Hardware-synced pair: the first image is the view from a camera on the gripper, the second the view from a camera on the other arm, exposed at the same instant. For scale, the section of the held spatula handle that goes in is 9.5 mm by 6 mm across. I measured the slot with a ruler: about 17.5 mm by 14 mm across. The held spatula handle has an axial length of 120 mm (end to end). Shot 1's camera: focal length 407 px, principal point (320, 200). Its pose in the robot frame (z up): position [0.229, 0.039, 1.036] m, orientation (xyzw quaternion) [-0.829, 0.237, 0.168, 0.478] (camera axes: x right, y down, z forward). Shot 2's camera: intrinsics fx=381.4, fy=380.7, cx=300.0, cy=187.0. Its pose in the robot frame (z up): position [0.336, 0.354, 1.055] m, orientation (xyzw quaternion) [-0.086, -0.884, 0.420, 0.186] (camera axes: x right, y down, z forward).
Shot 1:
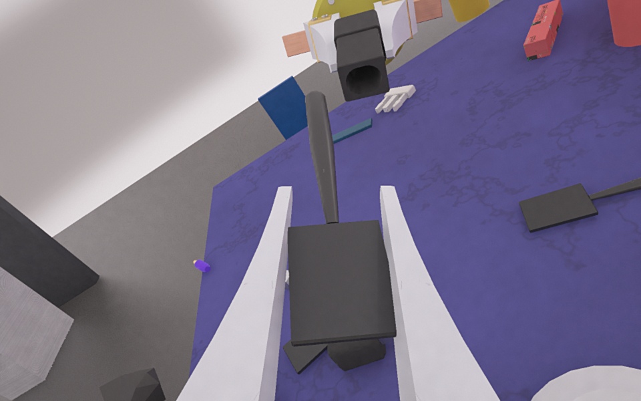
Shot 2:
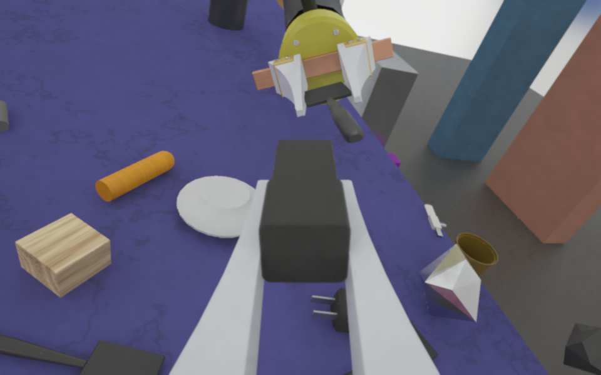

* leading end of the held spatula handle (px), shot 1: (314, 94)
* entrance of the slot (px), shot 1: (363, 80)
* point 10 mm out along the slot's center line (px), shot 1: (365, 89)
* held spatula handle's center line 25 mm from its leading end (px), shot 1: (319, 125)
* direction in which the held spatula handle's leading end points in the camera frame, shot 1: [-0.08, -0.72, 0.69]
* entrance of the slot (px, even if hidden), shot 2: (304, 160)
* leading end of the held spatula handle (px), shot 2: (355, 138)
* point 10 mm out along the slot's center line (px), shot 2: (304, 150)
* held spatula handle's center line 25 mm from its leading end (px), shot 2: (345, 123)
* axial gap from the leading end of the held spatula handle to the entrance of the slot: 0.012 m
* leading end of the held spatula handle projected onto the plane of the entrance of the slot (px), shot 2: (359, 149)
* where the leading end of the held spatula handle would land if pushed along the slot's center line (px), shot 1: (315, 82)

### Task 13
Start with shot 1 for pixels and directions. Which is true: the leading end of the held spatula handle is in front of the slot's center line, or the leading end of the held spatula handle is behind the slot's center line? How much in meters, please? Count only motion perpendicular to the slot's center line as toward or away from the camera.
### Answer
0.000 m

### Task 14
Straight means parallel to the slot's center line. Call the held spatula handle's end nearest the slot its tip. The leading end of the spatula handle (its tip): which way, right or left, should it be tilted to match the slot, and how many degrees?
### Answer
Right, 6°

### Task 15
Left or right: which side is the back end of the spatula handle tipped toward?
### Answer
Right

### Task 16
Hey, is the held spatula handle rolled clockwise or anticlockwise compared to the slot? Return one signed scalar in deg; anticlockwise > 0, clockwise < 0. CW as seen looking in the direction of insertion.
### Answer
-14

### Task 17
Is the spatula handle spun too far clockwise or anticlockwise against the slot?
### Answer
clockwise

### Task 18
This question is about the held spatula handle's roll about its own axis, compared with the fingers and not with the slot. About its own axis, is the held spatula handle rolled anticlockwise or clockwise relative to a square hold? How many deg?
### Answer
0°

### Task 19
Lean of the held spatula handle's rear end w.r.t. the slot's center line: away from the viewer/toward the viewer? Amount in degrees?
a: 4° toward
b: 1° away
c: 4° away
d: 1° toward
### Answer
c

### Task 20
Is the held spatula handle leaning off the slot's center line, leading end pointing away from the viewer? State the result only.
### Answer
no

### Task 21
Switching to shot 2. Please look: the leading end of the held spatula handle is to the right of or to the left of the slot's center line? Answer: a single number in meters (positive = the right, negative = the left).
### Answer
0.023

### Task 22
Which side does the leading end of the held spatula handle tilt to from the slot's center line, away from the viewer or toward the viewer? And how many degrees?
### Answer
toward, 4°

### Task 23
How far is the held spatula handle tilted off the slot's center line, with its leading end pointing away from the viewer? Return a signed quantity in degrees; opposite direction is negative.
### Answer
-4
